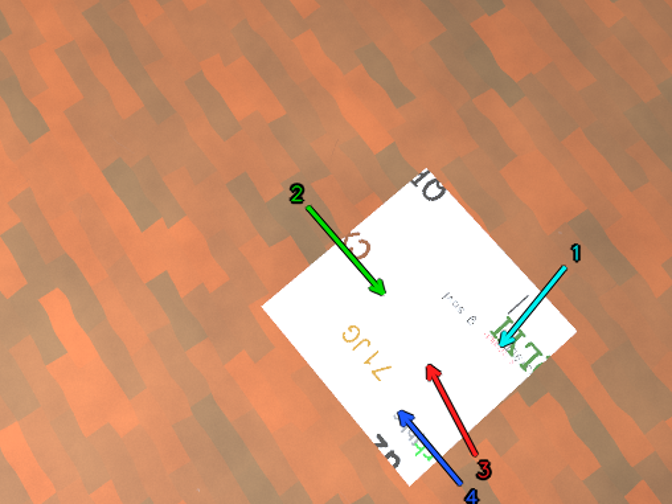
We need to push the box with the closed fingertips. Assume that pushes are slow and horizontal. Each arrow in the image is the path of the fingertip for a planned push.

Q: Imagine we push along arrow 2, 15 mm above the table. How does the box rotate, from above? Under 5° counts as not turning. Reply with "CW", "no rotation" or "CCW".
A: no rotation
